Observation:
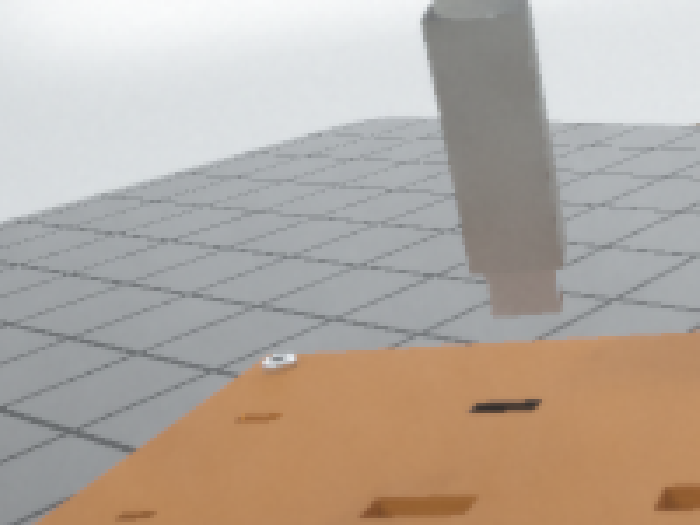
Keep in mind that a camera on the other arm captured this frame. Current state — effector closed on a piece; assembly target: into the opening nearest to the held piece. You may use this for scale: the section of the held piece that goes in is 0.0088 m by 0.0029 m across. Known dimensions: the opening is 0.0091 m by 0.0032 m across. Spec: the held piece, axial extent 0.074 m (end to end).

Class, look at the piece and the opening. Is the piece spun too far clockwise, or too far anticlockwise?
anticlockwise
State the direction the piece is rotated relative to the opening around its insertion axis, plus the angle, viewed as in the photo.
counterclockwise, 12°
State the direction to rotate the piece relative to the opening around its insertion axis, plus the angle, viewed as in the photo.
clockwise, 12°
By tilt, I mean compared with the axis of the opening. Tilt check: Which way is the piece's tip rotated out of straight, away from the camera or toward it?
The tip is rotated 15° away from the camera.
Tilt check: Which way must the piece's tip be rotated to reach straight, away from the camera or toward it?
The tip must be rotated 15° toward the camera.
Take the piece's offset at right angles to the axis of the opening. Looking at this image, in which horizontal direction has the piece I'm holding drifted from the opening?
To the right.
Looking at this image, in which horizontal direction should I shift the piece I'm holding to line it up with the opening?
To the left.
